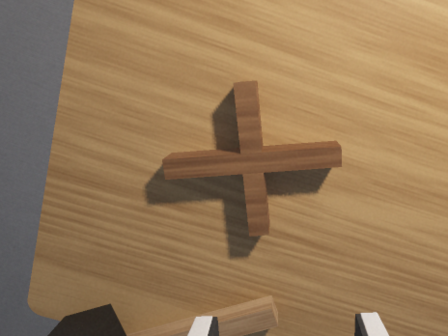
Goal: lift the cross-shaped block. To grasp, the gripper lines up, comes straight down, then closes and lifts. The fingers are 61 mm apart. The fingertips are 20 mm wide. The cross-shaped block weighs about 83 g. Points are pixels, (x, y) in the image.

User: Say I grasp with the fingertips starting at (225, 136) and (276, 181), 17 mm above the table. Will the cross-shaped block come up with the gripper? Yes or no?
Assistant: Yes
